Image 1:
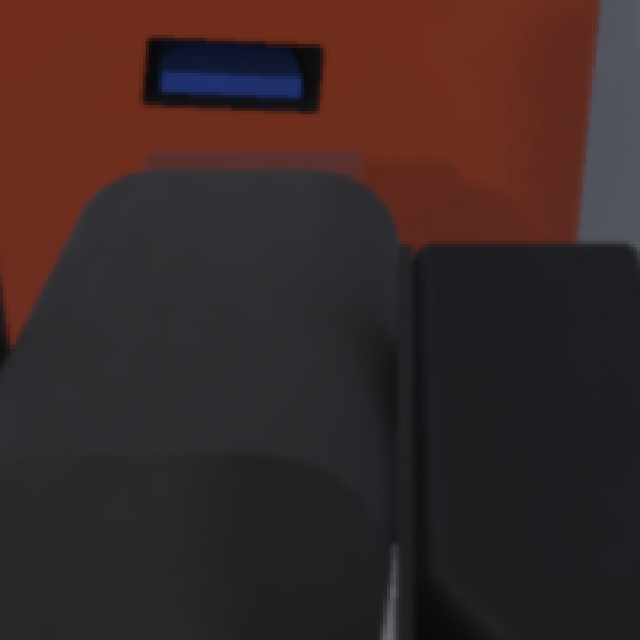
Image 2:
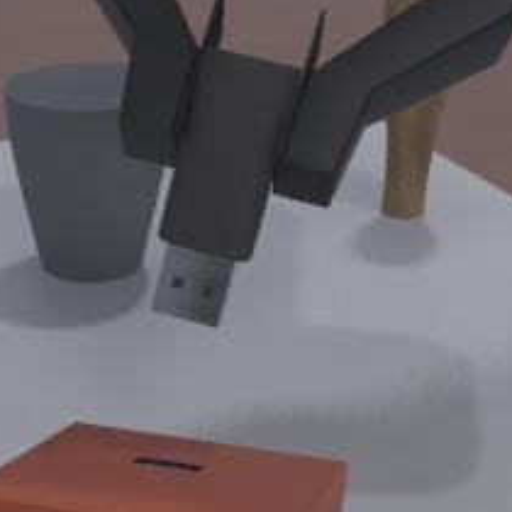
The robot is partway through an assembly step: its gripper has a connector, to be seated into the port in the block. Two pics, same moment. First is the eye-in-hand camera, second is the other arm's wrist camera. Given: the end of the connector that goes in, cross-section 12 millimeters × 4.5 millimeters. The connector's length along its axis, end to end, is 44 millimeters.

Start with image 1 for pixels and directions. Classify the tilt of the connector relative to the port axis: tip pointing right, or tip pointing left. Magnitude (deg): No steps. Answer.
Right, 9°

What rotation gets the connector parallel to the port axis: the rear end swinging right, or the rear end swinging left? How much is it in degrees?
Right, 9°

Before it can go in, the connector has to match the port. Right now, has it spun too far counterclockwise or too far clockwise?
counterclockwise

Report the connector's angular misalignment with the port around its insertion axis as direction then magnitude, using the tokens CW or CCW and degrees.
CCW 5

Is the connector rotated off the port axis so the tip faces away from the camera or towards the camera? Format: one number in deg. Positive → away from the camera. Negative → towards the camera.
3

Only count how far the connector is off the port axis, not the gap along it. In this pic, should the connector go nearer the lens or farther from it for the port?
Farther

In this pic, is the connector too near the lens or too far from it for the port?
Too near

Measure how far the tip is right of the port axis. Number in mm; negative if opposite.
-0.4
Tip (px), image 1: (255, 188)
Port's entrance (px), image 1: (233, 75)
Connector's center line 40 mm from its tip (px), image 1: (167, 540)
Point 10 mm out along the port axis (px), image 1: (244, 118)
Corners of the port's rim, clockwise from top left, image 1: (146, 35), (325, 45), (319, 114), (140, 105)
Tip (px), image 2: (185, 317)
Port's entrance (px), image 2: (168, 464)
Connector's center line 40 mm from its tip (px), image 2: (247, 80)
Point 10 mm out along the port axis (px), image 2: (173, 410)
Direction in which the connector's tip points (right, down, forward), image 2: [-0.22, 0.91, 0.35]
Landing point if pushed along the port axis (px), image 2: (171, 466)
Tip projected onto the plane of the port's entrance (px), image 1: (223, 60)
